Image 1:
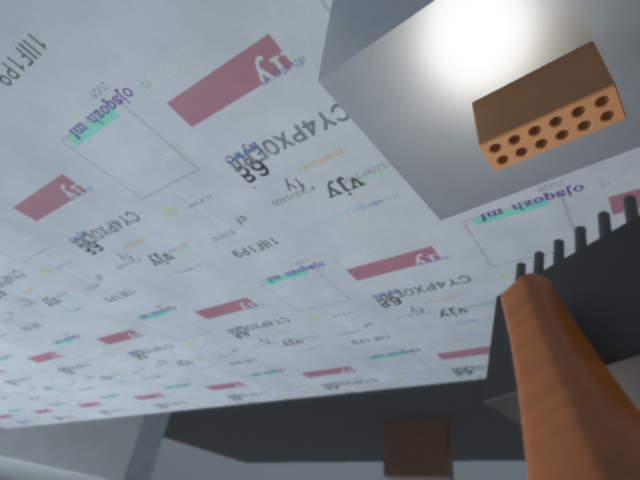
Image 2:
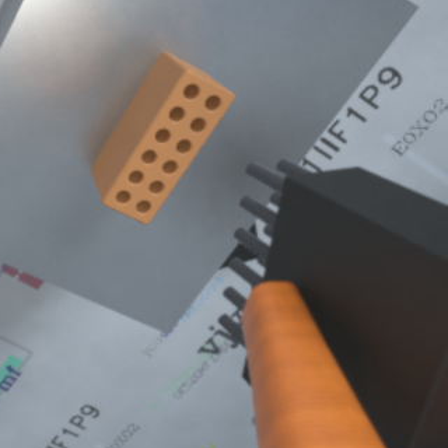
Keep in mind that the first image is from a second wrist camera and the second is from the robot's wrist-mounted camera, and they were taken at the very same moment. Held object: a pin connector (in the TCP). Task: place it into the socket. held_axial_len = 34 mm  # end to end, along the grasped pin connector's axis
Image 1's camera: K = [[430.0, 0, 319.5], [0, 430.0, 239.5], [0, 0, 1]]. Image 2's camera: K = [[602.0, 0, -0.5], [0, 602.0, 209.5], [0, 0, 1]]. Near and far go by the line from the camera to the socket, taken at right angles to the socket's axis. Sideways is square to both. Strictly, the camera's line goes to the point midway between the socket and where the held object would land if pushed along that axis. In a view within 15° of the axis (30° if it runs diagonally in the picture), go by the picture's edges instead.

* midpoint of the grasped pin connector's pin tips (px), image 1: (579, 242)
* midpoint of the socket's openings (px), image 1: (549, 133)
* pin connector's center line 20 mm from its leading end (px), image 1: (582, 323)
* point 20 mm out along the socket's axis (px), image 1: (567, 190)
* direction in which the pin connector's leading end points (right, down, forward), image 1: [0.36, -0.68, 0.64]
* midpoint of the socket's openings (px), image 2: (166, 152)
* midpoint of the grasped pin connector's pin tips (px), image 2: (251, 246)
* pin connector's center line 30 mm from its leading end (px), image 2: (432, 375)
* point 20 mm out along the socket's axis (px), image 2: (195, 192)
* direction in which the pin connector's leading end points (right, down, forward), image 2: [-0.28, -0.41, 0.87]
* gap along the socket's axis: 37.1 mm
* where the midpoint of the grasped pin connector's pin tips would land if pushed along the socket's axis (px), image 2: (183, 158)
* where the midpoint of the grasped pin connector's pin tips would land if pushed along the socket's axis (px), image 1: (542, 124)

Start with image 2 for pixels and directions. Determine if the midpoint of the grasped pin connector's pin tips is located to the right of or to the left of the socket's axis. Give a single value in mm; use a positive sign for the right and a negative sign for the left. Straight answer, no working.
3.6

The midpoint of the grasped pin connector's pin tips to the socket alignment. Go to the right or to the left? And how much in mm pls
left, 3.6 mm

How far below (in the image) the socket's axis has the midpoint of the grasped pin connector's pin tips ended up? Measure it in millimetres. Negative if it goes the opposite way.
1.3

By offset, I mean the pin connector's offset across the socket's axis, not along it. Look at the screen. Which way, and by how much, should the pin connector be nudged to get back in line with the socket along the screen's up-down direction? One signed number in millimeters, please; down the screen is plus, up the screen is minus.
-1.3 mm

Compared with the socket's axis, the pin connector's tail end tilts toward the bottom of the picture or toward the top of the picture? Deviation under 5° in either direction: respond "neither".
neither

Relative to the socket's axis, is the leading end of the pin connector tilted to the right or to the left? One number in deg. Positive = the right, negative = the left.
-16

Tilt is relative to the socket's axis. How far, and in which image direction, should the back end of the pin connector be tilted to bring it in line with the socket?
16° to the left

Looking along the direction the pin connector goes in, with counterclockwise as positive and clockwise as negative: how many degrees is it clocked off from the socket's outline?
27°

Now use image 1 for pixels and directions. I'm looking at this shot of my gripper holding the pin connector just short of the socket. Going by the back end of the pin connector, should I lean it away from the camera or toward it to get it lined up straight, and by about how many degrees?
Away from the camera, 14°

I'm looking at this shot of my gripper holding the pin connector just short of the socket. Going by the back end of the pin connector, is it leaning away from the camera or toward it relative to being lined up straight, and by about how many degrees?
Toward the camera, 14°
